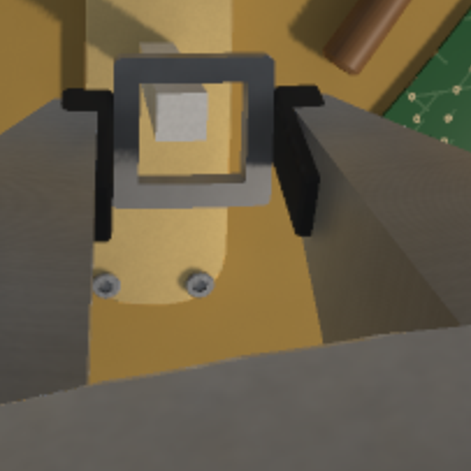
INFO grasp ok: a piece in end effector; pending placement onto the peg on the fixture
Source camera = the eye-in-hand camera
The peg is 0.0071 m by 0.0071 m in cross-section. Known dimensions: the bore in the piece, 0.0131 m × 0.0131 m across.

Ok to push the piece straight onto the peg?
Yes. It's lined up and straight, so guide it straight on.
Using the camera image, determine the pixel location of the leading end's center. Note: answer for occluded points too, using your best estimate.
(190, 126)
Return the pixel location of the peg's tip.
(181, 117)
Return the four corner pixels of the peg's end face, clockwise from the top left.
(156, 93), (207, 92), (206, 140), (155, 141)
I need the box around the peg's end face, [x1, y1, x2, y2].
[155, 92, 207, 141]
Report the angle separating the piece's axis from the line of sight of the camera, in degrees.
14
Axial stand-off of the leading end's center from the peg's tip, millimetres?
Hard to tell from nearly end-on: probably 4 to 18 mm. A side view would help.
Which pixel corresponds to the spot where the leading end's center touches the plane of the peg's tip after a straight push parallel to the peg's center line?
(181, 109)
